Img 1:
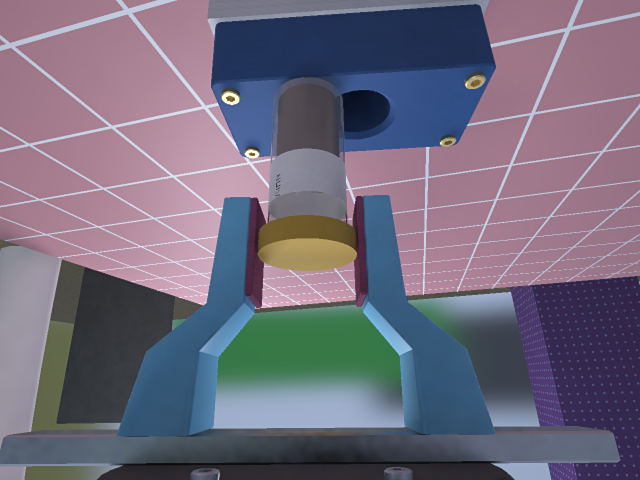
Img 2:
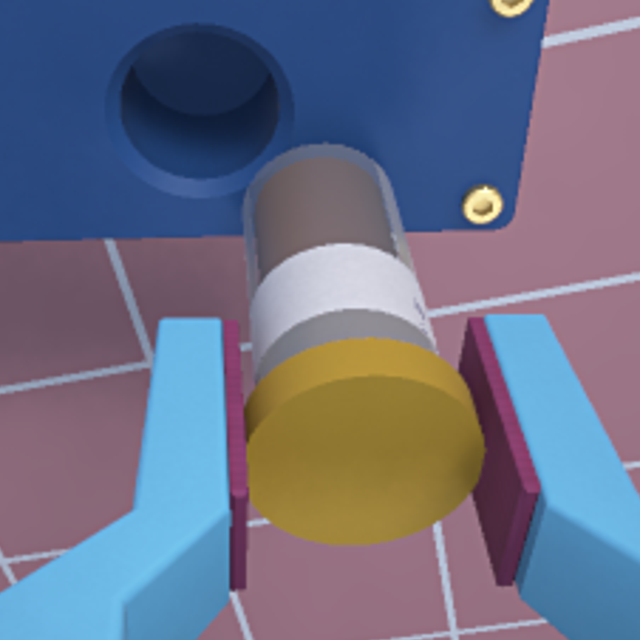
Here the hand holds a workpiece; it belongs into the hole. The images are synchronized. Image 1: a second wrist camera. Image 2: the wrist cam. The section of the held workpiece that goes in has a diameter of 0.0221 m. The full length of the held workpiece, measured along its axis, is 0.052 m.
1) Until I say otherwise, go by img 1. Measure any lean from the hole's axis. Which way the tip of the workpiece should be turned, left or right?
It should be turned to the left.
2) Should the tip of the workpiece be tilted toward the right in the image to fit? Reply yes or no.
no
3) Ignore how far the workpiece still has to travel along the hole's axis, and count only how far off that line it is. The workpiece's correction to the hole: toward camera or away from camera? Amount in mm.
Away from camera, 14 mm.
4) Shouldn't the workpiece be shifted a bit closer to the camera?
No
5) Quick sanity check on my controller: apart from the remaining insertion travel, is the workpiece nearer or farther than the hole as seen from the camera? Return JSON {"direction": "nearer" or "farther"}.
{"direction": "nearer"}
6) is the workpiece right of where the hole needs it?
no
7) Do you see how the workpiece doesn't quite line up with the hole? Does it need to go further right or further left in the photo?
It needs to go further right.
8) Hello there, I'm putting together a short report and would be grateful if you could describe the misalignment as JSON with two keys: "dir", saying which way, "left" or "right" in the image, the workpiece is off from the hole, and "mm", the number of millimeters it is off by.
{"dir": "left", "mm": 16}
